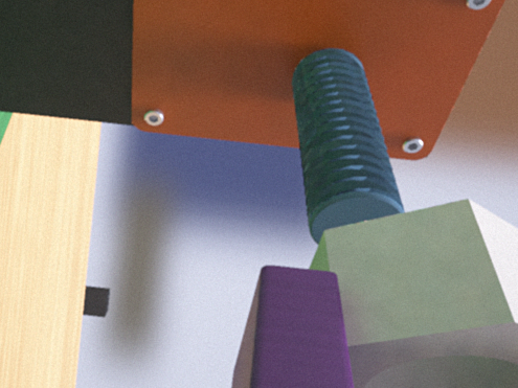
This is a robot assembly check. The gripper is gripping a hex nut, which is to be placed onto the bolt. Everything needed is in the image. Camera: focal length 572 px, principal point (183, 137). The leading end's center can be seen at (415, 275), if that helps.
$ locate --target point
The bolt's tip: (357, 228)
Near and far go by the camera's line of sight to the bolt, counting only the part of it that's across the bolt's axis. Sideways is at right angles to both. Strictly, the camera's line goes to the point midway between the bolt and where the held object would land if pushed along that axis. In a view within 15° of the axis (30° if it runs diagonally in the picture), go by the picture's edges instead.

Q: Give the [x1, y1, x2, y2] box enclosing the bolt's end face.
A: [312, 197, 403, 255]
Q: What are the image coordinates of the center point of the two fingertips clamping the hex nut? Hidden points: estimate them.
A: (430, 346)
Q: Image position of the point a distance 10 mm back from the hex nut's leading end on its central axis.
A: (437, 357)
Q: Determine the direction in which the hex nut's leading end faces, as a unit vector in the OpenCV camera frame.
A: [0.06, -0.70, 0.71]
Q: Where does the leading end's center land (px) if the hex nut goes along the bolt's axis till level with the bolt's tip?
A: (384, 160)
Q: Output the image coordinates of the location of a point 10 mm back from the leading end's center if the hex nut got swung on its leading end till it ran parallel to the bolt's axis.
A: (437, 354)
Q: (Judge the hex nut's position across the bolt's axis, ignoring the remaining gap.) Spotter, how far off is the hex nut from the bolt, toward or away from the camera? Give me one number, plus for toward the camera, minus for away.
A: +14 mm
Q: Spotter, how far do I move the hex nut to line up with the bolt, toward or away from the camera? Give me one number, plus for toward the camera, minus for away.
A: -14 mm
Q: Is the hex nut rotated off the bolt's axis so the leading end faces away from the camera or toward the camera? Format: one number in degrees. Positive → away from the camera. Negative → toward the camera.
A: -3.9
